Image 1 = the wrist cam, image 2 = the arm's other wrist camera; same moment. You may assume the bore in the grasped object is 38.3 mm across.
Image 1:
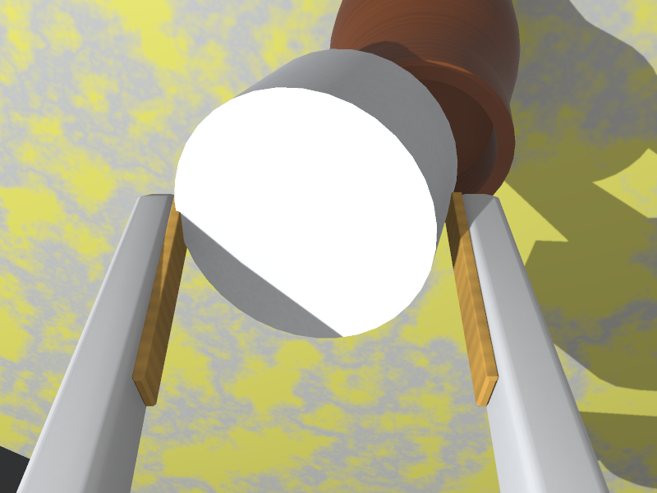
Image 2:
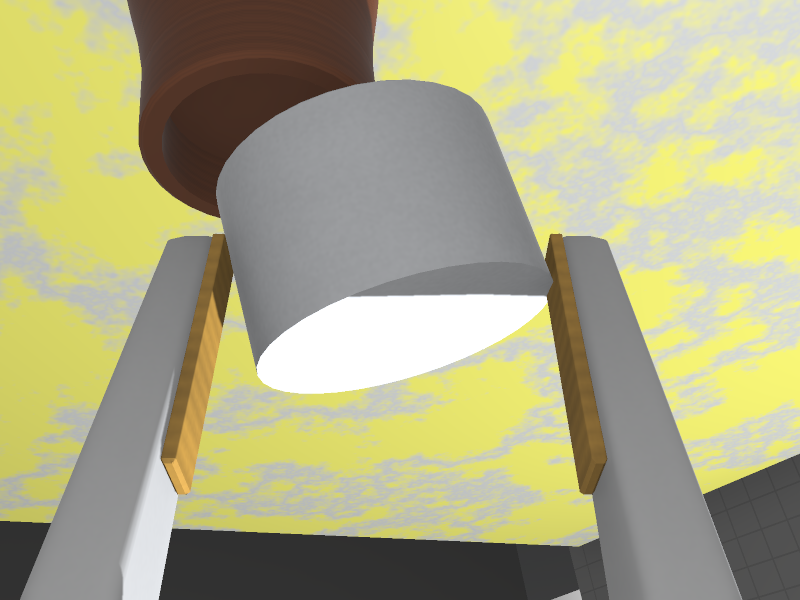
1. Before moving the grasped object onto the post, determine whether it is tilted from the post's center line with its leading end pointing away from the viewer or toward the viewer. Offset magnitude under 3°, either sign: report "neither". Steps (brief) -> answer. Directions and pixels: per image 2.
If it were straight, the grasped object would be seen about 48° from end-on
It's seen about 59° from end-on
Its tail end leans 59 - 48 = 11° away from the viewer, so its leading end points toward the viewer
So: toward
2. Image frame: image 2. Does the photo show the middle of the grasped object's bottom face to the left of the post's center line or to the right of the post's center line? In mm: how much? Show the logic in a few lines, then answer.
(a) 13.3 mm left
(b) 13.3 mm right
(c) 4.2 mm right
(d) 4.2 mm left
Leading end at [356, 172], post at [265, 151]
Gap along the axis ≈ 6.0 mm
Pushed straight on, it lands at [352, 143]
Its miss has a component of 87.7 px to the right
Scale that way ≈ 6.6 px/mm
Offset = 87.7 / 6.6 = 13.3 mm
So: b
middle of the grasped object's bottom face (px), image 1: [344, 162]
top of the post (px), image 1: [417, 152]
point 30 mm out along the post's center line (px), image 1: [411, 251]
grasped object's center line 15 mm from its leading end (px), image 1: [321, 194]
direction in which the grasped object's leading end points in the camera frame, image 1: [0.28, -0.46, 0.84]
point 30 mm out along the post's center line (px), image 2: [275, 319]
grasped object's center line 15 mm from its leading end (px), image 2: [384, 260]
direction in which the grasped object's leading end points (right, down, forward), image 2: [-0.28, -0.89, 0.36]
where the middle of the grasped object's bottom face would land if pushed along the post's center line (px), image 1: [348, 146]
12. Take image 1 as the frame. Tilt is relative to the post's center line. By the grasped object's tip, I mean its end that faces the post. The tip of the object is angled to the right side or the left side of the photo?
It is angled to the right side.
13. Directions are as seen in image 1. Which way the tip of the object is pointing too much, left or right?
It points too much to the right.
